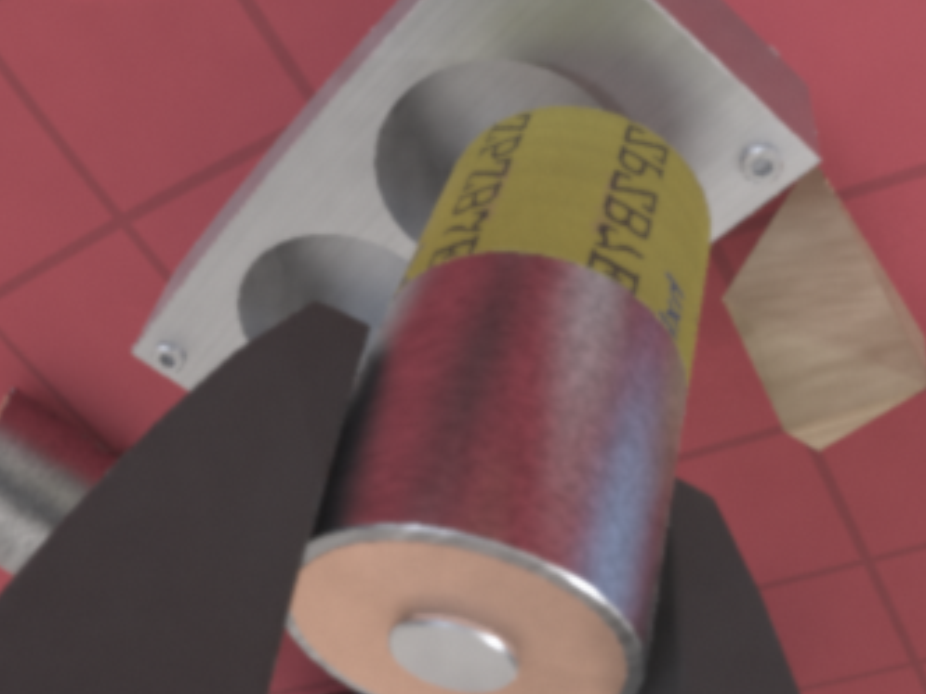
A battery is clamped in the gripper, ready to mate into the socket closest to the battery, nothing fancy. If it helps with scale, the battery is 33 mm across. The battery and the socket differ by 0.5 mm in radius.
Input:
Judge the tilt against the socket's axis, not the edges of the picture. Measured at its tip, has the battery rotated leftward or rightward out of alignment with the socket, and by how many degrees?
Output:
Rightward, 5°
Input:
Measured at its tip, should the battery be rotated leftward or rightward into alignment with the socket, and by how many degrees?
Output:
Leftward, 5°
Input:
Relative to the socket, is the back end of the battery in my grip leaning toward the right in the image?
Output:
No
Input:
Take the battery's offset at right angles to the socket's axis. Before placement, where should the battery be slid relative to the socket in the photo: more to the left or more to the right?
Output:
It should be slid more to the left.
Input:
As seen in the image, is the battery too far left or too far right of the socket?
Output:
Too far right
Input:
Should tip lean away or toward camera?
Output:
away
